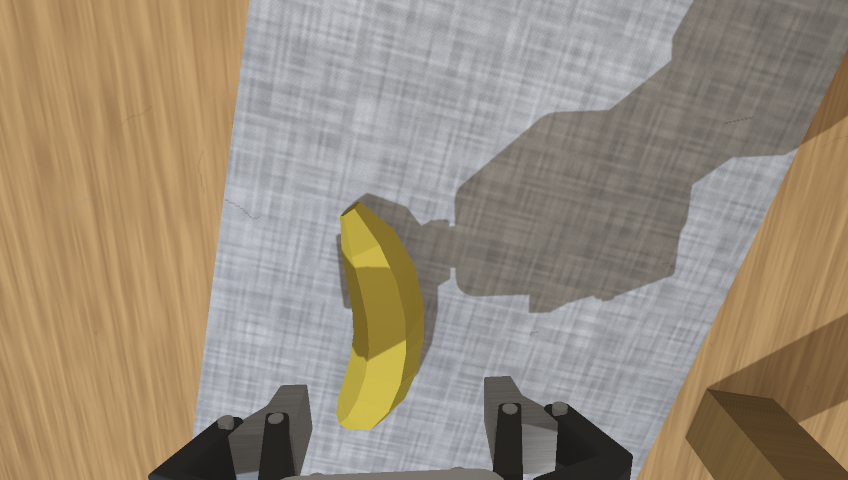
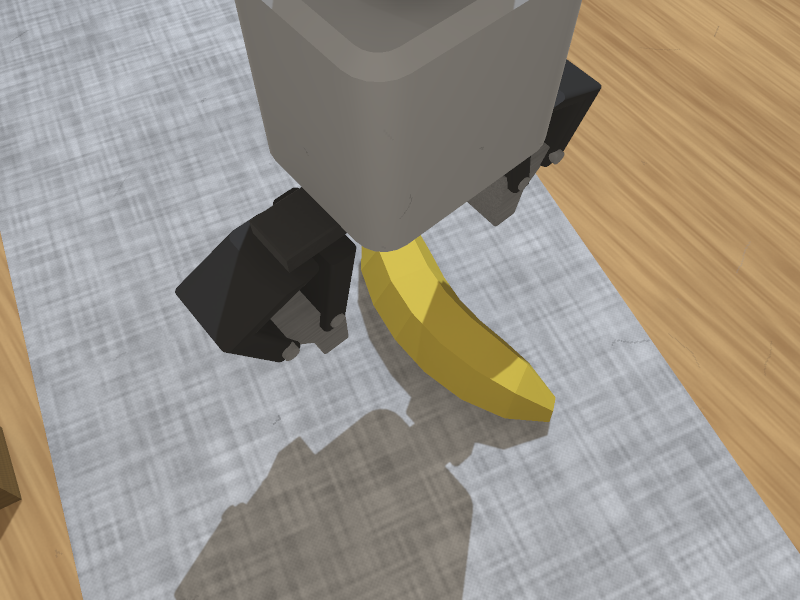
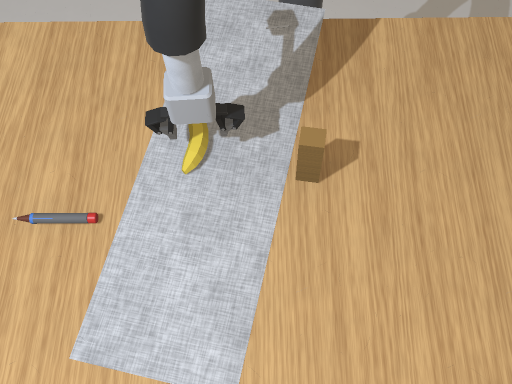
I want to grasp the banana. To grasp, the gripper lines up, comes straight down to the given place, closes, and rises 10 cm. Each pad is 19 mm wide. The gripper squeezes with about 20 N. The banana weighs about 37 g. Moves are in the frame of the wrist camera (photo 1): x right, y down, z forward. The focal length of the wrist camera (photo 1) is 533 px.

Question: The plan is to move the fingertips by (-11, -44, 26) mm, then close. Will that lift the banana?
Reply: Yes.

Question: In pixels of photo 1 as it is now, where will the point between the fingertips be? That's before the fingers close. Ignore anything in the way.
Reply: (373, 272)

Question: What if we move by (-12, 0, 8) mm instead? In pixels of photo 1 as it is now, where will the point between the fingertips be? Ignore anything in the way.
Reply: (364, 396)

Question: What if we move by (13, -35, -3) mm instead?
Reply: (436, 303)

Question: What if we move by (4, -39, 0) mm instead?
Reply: (407, 291)

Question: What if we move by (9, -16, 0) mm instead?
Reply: (424, 358)

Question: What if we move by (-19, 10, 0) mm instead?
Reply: (343, 433)
